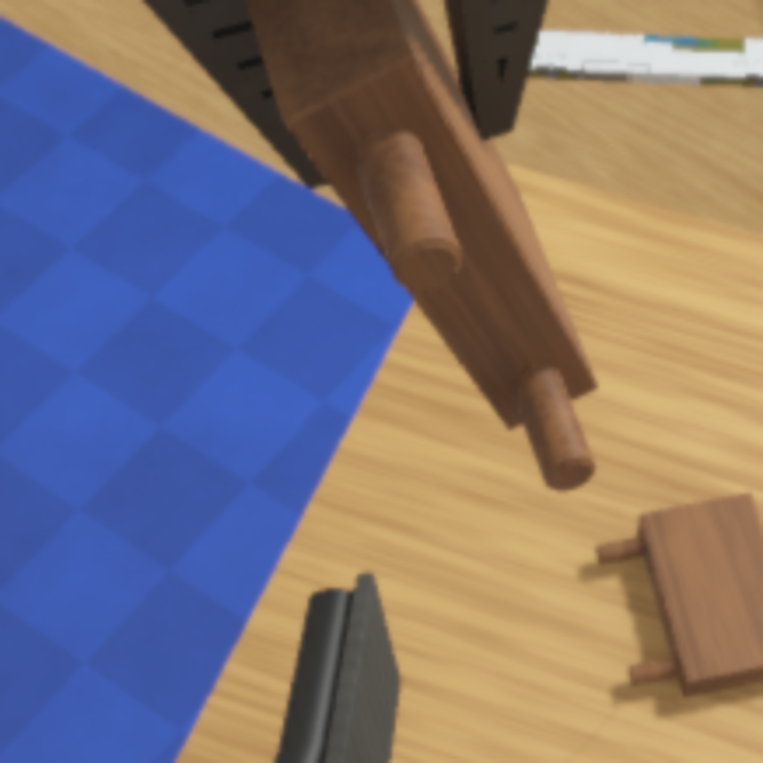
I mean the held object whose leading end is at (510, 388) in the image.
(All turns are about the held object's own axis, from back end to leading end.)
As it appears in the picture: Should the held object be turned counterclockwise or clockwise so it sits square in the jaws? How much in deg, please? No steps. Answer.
15° clockwise
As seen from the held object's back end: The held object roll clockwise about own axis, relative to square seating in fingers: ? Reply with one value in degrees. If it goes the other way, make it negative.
15
